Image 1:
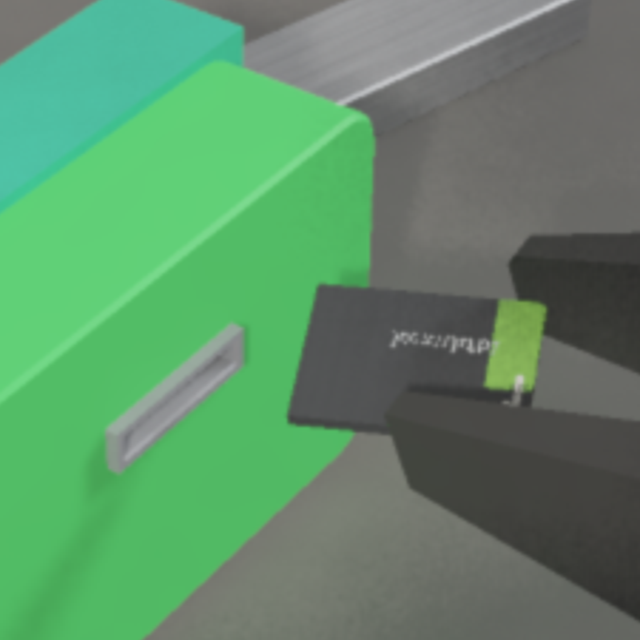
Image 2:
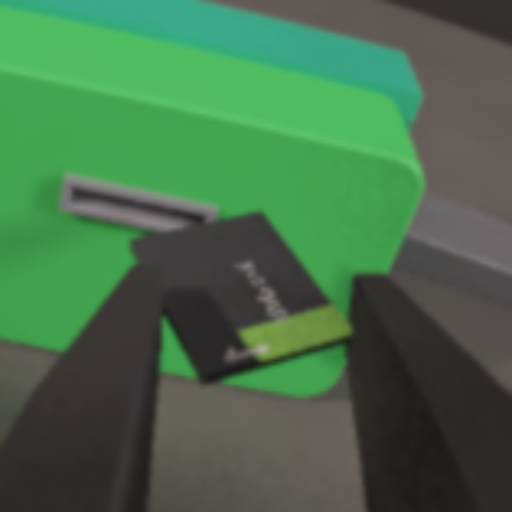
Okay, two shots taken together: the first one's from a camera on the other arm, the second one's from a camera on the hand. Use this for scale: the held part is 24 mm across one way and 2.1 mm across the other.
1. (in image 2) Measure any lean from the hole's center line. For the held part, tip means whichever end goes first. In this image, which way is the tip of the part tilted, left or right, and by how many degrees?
Left, 24 degrees
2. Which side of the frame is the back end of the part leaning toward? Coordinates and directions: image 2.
Right
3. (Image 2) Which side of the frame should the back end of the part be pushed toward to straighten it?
Left
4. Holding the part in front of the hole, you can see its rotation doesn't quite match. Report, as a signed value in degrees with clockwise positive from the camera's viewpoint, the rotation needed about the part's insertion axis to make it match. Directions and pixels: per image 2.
+12 degrees
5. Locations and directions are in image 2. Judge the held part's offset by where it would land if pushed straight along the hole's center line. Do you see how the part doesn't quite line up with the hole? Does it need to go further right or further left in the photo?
It needs to go further left.
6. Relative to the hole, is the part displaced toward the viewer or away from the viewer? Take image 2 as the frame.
Toward the viewer
